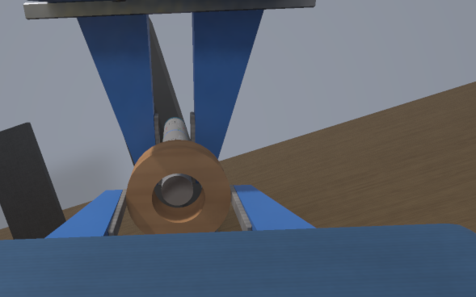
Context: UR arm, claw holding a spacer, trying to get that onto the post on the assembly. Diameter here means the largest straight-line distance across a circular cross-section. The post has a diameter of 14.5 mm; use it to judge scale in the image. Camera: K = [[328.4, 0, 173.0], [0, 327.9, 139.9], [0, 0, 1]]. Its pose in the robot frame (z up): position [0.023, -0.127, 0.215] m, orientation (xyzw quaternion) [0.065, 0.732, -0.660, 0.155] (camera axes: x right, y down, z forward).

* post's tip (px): (177, 190)
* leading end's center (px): (178, 185)
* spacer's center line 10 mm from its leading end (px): (178, 194)
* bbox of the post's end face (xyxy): [161, 175, 193, 205]
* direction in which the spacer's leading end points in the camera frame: [0.00, -0.25, 0.97]
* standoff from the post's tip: 2.3 mm
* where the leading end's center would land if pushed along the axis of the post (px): (177, 183)
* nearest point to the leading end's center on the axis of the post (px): (177, 192)
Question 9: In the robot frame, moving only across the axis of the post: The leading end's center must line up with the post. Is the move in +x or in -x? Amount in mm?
+x, 1.4 mm
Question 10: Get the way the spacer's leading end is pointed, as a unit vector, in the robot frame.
[0.06, -0.98, 0.16]
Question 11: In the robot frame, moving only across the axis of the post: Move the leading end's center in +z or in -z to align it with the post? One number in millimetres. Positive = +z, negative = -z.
-3.2
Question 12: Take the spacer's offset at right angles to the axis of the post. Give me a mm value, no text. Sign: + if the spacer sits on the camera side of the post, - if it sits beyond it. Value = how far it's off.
3.5
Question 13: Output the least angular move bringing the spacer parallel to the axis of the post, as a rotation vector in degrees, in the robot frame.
[0, 0, 0]
